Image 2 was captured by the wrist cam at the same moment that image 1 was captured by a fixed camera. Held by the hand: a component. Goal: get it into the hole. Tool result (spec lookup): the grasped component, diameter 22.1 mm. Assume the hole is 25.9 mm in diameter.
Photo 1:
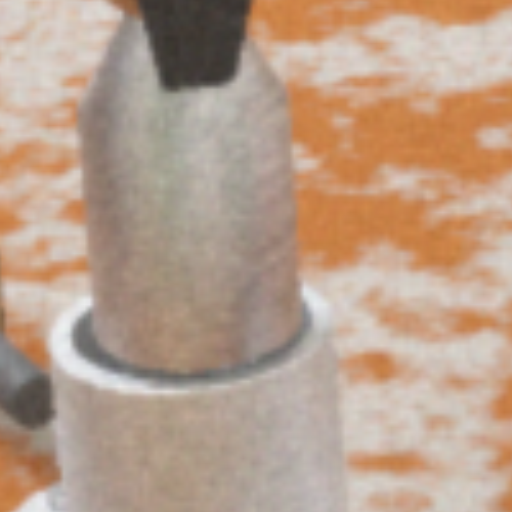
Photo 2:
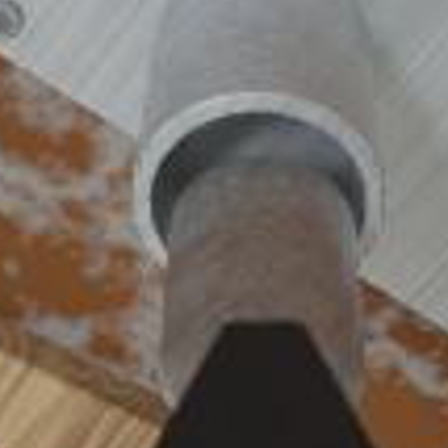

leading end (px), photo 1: [198, 325]
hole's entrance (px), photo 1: [191, 325]
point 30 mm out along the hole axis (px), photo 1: [169, 61]
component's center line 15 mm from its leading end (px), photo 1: [189, 194]
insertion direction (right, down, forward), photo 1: [0.07, 0.97, 0.24]
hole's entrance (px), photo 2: [258, 206]
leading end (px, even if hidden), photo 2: [262, 232]
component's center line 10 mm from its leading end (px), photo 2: [261, 284]
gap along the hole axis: 1 mm
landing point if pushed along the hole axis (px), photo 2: [262, 225]
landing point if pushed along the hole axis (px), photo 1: [199, 336]
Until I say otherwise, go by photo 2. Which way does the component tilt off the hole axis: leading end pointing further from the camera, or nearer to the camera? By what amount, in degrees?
2° nearer
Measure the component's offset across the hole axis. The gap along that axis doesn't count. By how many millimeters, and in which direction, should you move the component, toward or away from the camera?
3 mm toward the camera
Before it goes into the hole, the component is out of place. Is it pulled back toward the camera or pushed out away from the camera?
Pushed out
